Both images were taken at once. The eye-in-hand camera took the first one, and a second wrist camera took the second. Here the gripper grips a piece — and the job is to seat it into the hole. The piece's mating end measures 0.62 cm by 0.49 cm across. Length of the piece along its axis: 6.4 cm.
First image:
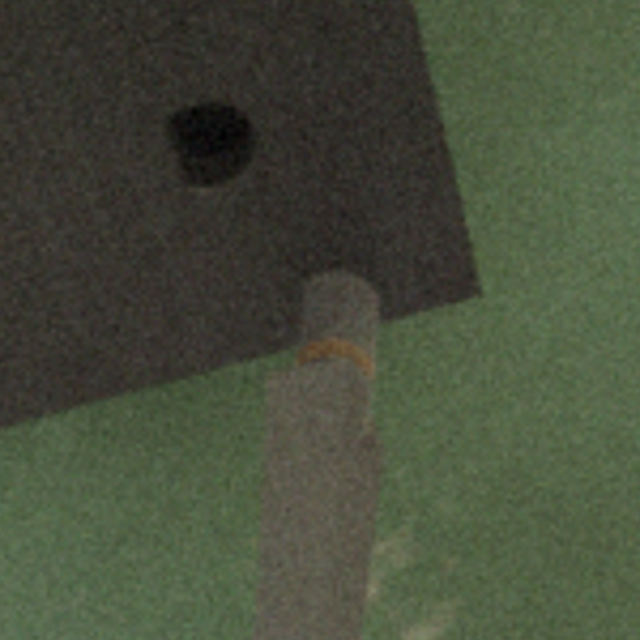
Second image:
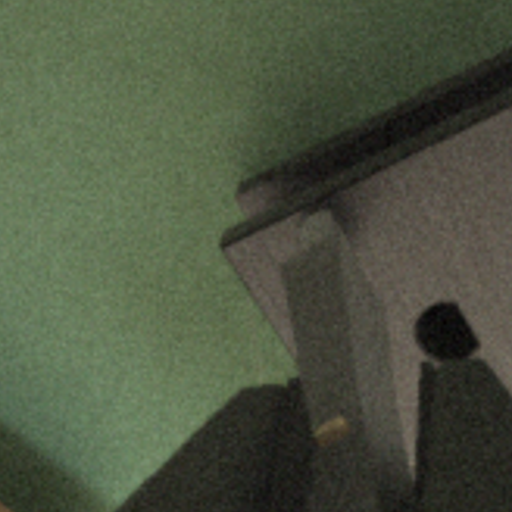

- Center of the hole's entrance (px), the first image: (207, 148)
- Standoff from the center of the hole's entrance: 0.8 mm
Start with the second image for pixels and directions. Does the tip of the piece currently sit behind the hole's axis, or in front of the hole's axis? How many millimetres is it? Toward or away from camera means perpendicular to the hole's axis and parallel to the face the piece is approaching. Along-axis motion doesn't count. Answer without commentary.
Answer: In front, 9.6 mm
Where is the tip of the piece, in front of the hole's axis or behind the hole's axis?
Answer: In front
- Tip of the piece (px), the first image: (336, 302)
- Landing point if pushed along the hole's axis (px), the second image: (327, 235)
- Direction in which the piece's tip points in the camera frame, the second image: [-0.13, -0.38, 0.91]
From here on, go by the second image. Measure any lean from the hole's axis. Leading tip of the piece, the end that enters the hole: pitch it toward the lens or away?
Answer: Toward the lens
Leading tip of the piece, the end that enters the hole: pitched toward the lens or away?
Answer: Away
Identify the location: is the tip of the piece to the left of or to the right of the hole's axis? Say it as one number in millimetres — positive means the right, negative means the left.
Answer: -13.2
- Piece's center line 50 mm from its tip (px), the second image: (364, 496)
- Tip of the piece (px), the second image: (327, 238)
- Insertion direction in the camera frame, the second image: [0.00, -0.45, 0.89]
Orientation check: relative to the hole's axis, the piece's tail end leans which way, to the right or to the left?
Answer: Right
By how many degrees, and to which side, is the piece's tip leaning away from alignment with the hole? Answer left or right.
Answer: 7 degrees, left
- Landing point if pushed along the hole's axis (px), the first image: (335, 296)
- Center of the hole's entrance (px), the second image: (449, 332)
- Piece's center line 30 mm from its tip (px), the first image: (311, 595)
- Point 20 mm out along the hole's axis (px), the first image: (223, 323)
